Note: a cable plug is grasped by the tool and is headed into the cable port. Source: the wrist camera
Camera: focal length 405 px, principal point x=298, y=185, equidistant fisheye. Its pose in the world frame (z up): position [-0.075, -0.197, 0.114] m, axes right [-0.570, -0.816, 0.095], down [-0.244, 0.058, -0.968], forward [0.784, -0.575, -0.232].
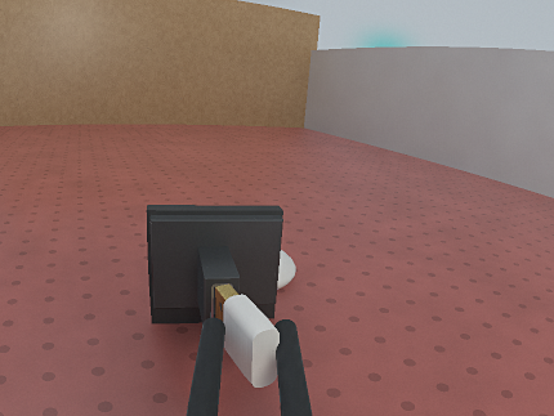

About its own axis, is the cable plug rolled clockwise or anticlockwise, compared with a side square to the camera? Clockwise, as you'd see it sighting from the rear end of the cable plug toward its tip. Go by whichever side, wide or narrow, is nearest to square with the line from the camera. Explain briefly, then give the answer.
Across its tip, its midline runs from x=215, y=309 to x=230, y=306
Square to the camera, that would run from x=216, y=312 to x=229, y=302
So it's rolled about 31° clockwise
=> Clockwise
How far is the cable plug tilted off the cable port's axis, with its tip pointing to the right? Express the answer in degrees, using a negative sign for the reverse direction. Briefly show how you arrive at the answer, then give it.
Tip at x=222, y=307
30 mm back along its center line: x=261, y=355
If it were straight, that would be at x=238, y=359
The difference has a component of 23.7 px to the right
At about 3.35 px/mm, that's 23.7 / 3.35 = 7.1 mm
Its rear end leans asin(7.1 / 30) = 14° that way, so its tip points to the left
=> -14
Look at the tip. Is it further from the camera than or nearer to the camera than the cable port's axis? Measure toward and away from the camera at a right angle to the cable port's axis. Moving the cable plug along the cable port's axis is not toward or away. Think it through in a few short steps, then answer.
Tip at x=222, y=307, cable port at x=221, y=308
Gap along the axis ≈ 9.6 mm
Pushed straight in, it lands at x=219, y=294
Its miss has a component of 13.6 px nearer to the camera
Scale that way ≈ 2.23 px/mm
Offset = 13.6 / 2.23 = 6.1 mm
=> Nearer
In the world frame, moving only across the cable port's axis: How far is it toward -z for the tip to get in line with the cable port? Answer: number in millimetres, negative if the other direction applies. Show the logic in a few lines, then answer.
Move to the right ≈ -0.5 mm, along [-0.28, -0.93, 0.25]
Move further from the camera ≈ 6.1 mm, along [-0.07, -0.24, -0.97]
z: -0.5 × 0.25 + 6.1 × -0.97 = -6.0 mm
=> 6.0
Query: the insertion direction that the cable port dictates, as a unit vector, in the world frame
[0.96, -0.29, 0.00]
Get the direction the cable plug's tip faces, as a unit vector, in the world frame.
[1.00, -0.05, 0.00]
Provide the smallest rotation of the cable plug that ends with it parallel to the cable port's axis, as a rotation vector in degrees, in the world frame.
[0, 0, -14]
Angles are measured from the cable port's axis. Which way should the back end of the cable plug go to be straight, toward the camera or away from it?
Toward the camera, by 3°.
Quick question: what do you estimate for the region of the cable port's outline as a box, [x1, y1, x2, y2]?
[213, 285, 230, 329]
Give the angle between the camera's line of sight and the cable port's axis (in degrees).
33°
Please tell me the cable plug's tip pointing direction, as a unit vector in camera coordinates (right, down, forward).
[-0.53, -0.25, 0.81]
